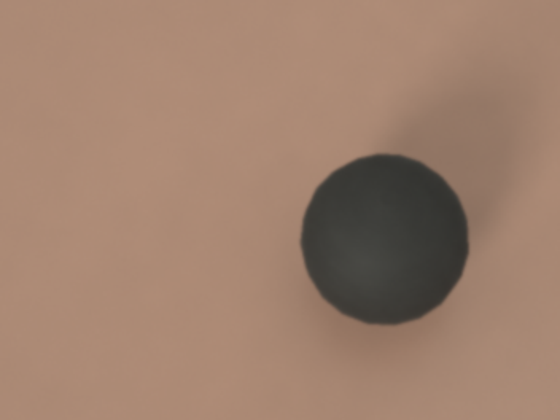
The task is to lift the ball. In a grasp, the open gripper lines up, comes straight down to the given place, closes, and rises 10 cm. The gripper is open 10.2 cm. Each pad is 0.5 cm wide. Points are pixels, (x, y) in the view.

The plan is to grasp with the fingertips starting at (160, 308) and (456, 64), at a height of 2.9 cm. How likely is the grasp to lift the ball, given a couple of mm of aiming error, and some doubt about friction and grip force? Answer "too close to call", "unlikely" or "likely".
unlikely
